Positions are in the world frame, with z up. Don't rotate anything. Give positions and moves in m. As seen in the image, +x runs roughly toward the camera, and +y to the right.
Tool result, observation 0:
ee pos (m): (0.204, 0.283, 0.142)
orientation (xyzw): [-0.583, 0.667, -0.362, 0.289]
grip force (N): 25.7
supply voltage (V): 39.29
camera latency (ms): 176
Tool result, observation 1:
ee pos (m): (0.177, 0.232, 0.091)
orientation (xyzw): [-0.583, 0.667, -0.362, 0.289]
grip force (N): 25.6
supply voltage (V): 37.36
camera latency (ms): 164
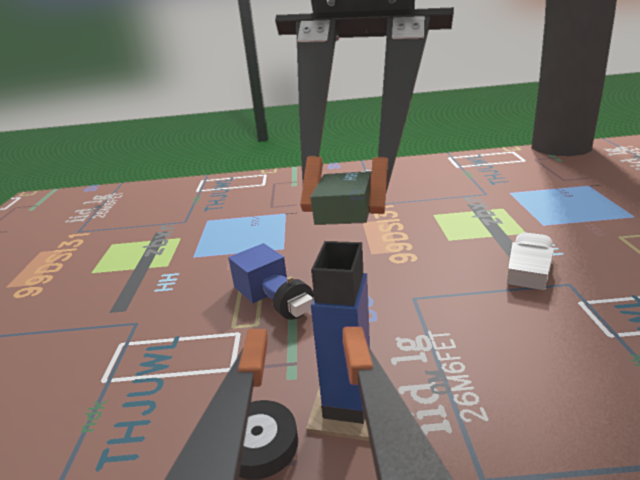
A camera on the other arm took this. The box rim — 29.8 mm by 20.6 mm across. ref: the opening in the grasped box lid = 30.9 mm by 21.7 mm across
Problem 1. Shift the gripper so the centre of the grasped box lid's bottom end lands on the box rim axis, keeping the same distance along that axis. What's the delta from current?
(-0.001, -0.005, 0.000)
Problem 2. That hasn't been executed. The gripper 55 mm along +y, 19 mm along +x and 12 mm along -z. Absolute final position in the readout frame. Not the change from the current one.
(0.196, 0.287, 0.079)
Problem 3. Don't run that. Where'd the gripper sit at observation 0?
(0.204, 0.283, 0.142)
